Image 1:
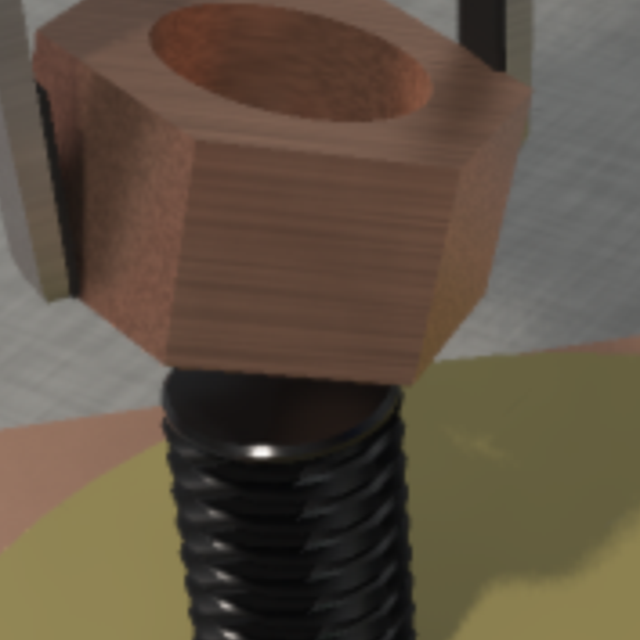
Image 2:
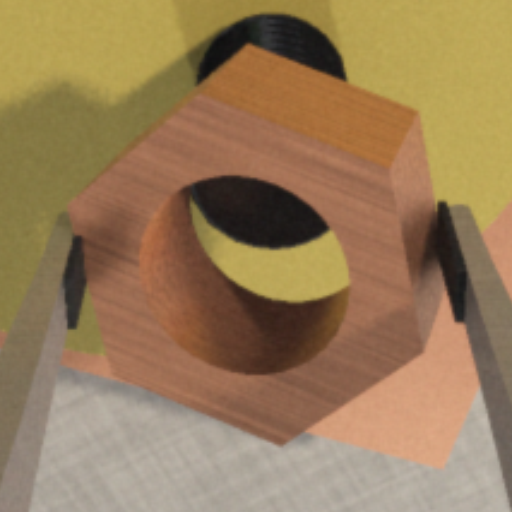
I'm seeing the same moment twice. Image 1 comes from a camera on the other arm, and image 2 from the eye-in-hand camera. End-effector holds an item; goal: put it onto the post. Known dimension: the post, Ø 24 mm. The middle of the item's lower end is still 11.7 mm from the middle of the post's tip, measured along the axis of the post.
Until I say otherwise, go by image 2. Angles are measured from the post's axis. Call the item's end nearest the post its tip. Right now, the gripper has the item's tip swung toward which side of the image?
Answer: Right
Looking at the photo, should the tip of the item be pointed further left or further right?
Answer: It should be pointed further left.
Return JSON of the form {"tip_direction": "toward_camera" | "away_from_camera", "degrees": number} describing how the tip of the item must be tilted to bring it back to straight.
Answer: {"tip_direction": "toward_camera", "degrees": 2}
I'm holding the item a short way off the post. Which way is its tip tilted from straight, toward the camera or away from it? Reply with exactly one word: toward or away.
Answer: away
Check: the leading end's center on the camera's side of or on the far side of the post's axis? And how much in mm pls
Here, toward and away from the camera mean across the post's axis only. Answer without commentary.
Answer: 0 mm
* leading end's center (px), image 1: (256, 275)
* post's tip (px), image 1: (279, 381)
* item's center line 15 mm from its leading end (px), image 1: (282, 119)
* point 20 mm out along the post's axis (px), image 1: (260, 192)
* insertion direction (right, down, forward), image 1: [0.04, 0.69, 0.73]
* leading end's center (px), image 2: (284, 211)
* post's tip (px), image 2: (274, 173)
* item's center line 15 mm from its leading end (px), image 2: (254, 259)
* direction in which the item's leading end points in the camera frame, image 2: [0.27, -0.38, 0.88]
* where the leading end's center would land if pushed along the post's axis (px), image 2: (283, 176)
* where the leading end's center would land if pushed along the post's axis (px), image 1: (267, 383)
